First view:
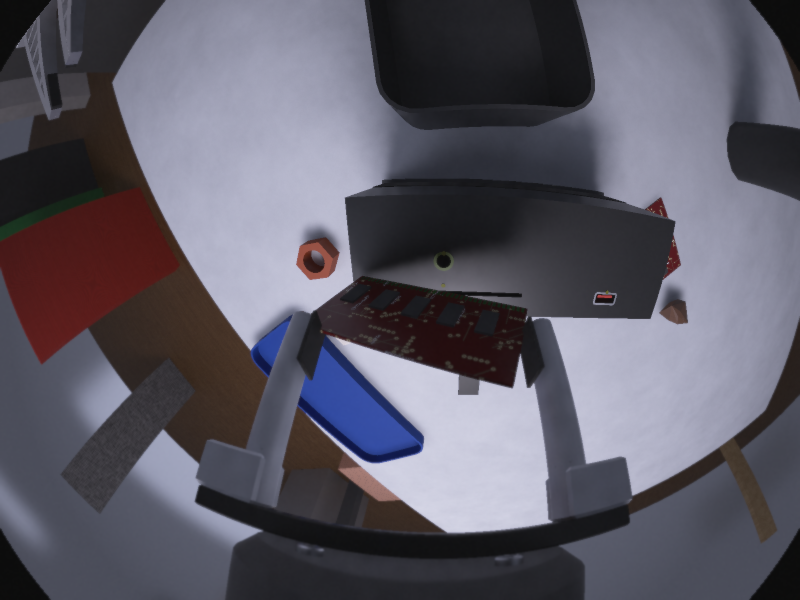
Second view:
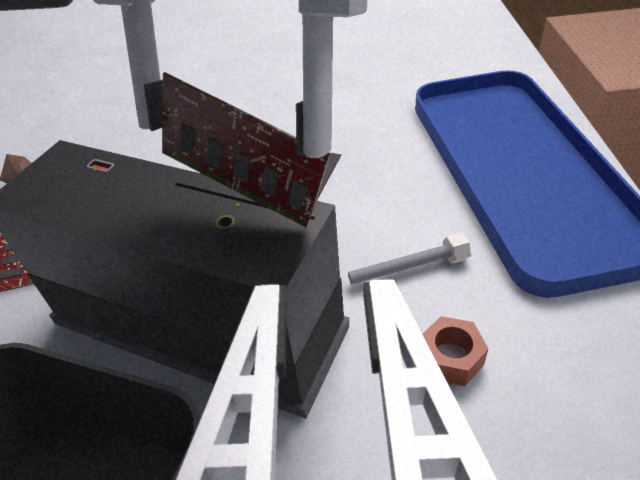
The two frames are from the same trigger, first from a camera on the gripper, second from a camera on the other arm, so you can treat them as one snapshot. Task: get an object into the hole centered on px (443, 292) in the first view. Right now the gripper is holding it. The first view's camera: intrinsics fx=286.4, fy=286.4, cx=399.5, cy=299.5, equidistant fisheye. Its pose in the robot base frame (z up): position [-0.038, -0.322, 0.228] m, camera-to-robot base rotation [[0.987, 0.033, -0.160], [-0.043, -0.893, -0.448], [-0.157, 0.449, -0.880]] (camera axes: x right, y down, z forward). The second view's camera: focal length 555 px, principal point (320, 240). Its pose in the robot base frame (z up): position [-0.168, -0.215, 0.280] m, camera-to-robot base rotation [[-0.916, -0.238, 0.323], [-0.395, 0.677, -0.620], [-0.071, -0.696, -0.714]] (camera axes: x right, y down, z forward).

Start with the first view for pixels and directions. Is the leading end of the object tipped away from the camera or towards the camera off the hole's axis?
towards

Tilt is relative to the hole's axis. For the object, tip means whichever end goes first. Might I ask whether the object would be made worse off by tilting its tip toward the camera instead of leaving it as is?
Yes

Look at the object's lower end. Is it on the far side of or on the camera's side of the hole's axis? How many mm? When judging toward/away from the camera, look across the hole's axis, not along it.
camera's side, 6.5 mm

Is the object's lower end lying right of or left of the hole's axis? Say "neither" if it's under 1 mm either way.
left

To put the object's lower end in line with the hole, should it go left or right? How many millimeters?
right, 2.3 mm

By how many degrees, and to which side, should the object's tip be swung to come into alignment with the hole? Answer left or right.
17 degrees, left

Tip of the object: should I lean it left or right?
Left.

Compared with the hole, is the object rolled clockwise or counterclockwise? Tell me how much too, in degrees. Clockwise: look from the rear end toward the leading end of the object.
clockwise, 2°

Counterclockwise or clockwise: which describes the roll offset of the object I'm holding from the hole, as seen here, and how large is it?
Clockwise, 2°.
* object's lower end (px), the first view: (438, 291)
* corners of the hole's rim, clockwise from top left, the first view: (366, 288), (520, 293), (519, 297), (366, 292)
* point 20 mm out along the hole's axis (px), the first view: (441, 313)
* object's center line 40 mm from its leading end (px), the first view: (396, 344)
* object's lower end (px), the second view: (233, 189)
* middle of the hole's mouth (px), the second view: (241, 200)
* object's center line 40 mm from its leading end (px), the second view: (243, 122)
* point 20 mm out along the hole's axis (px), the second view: (234, 168)
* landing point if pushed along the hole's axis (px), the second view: (238, 209)
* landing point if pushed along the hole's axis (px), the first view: (439, 280)

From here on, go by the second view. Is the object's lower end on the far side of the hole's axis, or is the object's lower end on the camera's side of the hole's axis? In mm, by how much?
camera's side, 6.5 mm
